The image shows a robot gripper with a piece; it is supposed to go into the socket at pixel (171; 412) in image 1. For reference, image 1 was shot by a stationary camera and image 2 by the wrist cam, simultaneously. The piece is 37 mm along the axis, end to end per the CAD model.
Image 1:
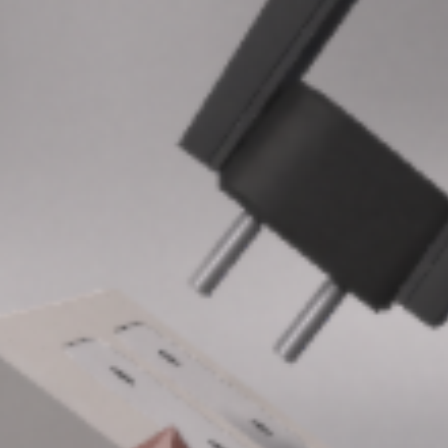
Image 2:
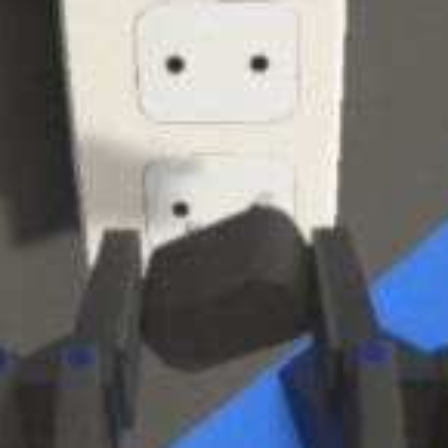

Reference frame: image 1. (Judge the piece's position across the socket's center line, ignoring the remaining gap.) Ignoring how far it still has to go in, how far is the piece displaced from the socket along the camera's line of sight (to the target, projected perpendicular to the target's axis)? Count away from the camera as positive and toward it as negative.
+31 mm
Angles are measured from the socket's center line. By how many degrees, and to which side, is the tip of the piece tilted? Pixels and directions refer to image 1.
2° to the left
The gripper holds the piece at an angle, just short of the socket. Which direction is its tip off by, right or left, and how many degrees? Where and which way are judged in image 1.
Left, 2 degrees
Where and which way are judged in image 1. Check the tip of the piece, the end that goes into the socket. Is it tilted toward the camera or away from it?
Toward the camera
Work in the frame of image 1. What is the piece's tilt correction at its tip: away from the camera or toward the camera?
The tip needs 8° away from the camera.
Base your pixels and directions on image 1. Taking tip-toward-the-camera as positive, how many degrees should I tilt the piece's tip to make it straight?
-8 degrees
